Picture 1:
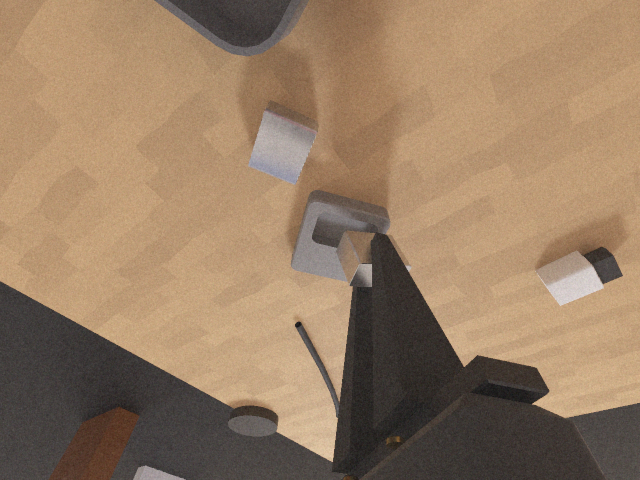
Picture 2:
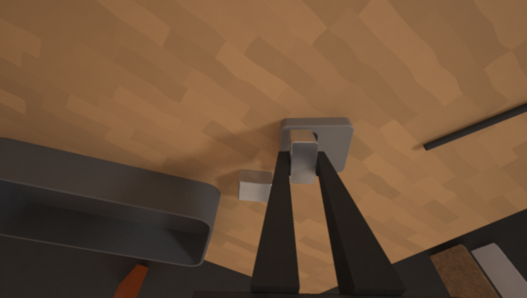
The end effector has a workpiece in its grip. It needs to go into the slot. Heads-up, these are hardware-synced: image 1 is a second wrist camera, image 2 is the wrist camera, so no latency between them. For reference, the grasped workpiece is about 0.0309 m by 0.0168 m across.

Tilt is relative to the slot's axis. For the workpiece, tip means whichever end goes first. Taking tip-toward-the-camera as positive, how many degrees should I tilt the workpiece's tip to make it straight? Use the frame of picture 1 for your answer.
-6 degrees

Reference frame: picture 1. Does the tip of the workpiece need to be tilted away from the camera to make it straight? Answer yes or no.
yes

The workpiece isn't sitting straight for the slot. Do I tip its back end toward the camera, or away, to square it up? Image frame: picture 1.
Toward

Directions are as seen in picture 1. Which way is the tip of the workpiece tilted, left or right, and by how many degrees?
Left, 14 degrees

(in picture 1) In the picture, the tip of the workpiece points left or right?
left

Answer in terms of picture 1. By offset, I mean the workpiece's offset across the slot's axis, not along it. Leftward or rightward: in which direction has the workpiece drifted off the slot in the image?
Rightward

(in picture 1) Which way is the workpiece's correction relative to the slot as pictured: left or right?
Left

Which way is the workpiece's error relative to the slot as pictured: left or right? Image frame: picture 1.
Right
